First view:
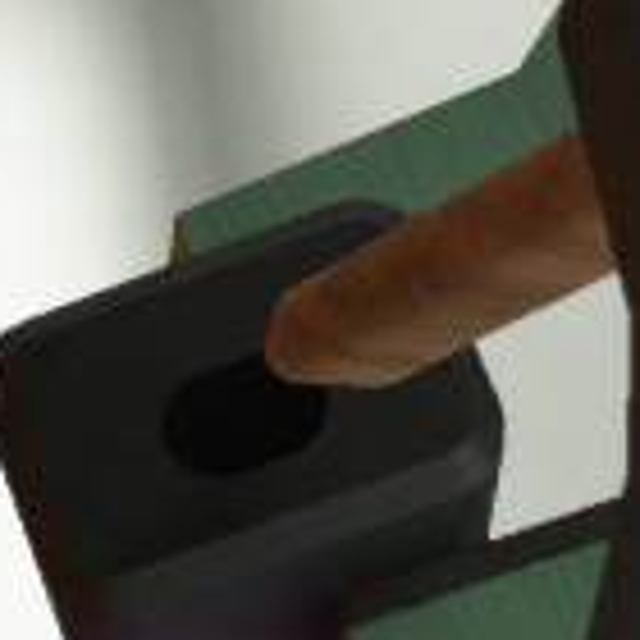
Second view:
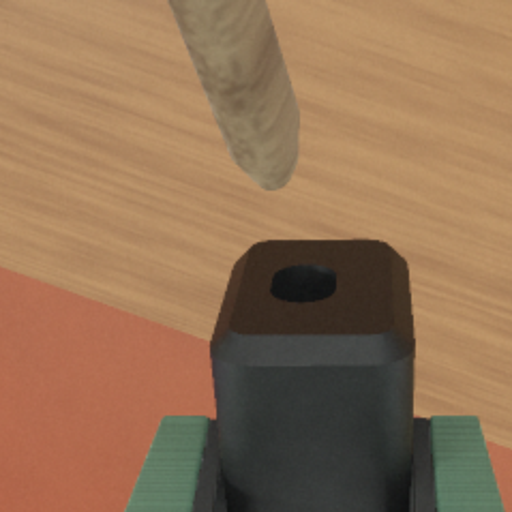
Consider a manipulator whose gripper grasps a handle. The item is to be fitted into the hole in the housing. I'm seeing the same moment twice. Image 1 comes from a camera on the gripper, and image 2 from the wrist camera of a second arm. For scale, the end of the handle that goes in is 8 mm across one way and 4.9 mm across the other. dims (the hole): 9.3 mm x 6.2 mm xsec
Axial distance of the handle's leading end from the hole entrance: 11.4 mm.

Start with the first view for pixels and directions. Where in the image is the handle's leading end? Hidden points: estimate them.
(307, 355)

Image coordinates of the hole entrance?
(244, 413)

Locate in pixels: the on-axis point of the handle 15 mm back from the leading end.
(455, 275)

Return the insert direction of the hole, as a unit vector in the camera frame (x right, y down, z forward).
[0.13, 0.36, 0.92]

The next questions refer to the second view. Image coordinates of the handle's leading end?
(278, 170)

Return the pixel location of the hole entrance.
(303, 282)

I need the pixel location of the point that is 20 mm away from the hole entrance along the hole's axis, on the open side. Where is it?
(294, 52)

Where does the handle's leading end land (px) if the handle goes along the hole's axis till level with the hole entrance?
(285, 296)

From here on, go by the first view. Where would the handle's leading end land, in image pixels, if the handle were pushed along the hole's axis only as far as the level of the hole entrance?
(308, 419)

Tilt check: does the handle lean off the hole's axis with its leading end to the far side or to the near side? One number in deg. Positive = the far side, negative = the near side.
3

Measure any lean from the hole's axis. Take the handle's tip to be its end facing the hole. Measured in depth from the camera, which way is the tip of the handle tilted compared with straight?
Away from the camera

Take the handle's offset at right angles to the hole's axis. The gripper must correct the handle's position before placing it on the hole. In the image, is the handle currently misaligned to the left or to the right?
To the right

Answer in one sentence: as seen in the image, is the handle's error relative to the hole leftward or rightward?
Its error is rightward.

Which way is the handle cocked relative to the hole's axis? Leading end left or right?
Left

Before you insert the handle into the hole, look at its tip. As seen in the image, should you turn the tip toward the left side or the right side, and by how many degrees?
The right side, 28 degrees

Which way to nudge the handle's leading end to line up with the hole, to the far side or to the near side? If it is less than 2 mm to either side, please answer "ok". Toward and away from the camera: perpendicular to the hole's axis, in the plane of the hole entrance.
ok

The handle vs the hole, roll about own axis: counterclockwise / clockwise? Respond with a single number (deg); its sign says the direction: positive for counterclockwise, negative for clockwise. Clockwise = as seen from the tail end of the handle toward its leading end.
-19

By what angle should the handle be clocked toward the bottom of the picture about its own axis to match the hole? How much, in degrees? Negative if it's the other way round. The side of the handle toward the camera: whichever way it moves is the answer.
19
